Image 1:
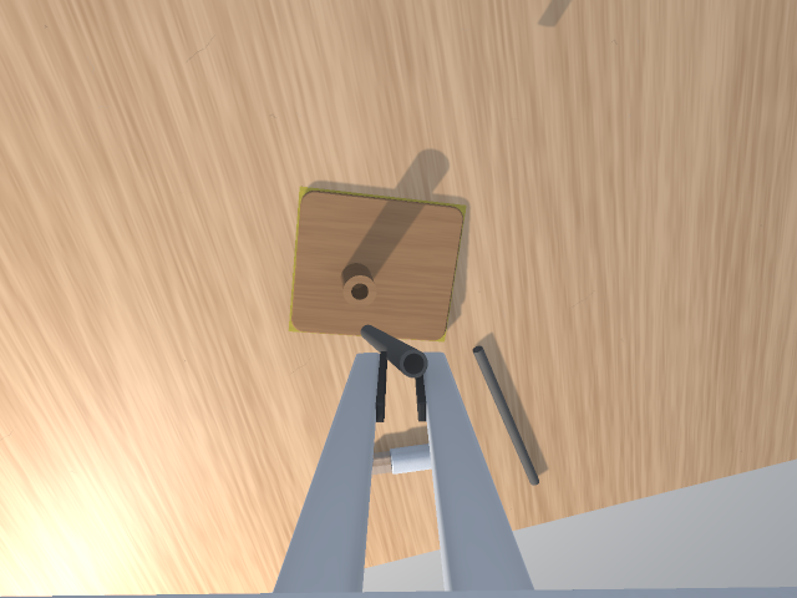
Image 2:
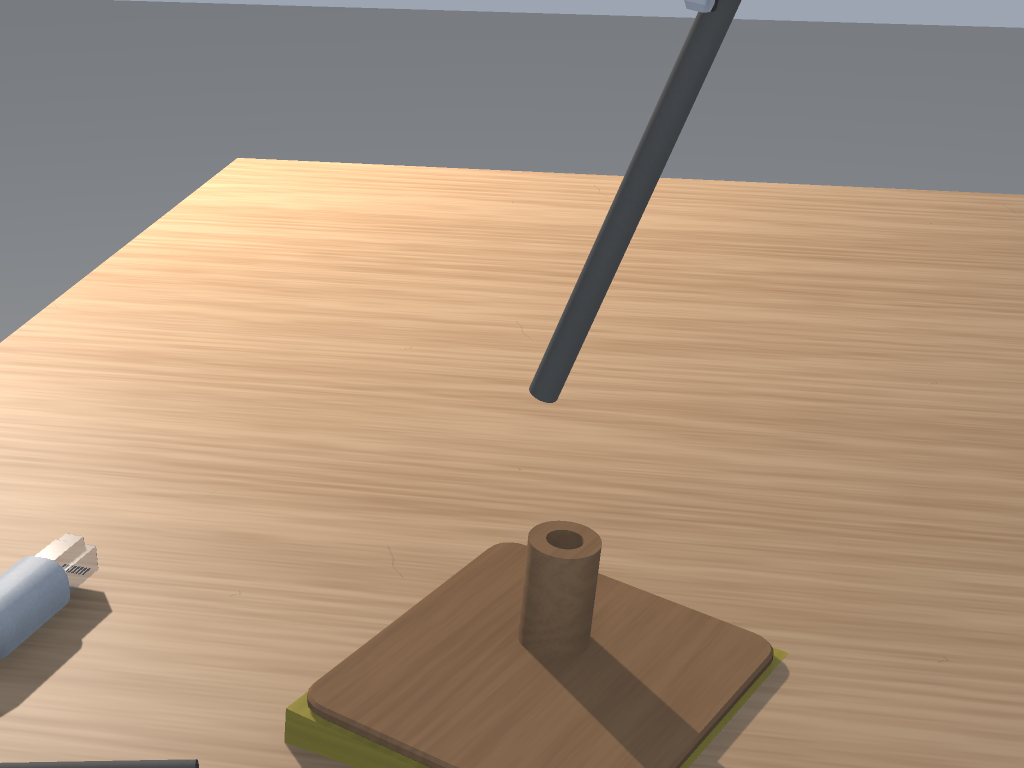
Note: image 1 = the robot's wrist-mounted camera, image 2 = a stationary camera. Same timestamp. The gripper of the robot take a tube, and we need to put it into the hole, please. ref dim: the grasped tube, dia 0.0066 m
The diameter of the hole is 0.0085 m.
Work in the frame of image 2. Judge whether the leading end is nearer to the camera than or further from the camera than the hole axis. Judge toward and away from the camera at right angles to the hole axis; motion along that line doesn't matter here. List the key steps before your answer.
Image 2: leading end at [543, 393], hole at [565, 539]
Image 1: leading end at [368, 332], hole at [359, 291]
Let g be the gap along the axis, d the offset away from image 2's camera, and s the offset to the right in image 2
s ≈ -8.3 mm
In image 2 it looks 30.5 mm out along the axis: 0.86 g + 0.5 d + 0.01 s = 30.5
In image 1 it looks -1.5 mm across the axis (right is positive): -1.0 d - 0.09 s = -1.5
Solving: g = 34.3 mm, d = 2.2 mm
=> further
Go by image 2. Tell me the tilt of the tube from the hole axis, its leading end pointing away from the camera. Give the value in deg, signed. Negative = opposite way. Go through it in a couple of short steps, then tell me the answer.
If it were straight, the tube would be seen about 64° from end-on
It's seen about 59° from end-on
Its rear end leans 64 - 59 = 5° nearer to the camera, so its leading end points further from the camera
=> +5
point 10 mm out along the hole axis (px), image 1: [361, 297]
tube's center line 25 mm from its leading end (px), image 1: [373, 336]
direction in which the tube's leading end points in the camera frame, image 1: [-0.14, 0.00, 0.99]
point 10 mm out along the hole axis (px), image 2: [569, 500]
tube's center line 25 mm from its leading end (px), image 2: [586, 299]
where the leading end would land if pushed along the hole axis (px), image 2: [528, 530]
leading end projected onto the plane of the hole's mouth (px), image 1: [361, 308]
